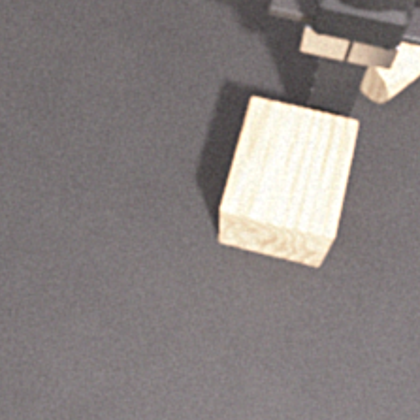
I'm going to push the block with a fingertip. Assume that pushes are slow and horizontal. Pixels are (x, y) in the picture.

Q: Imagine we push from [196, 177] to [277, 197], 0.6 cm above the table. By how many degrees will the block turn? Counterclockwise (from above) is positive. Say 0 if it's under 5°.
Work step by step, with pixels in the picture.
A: In the picture, it goes mostly right.
The center of mass is at [286, 184]. Projected to the push's height, it's at [282, 197].
The push's line passes through the center of mass.
Pushing right, through the center of mass, slides it with almost no turn.
Answer: 0
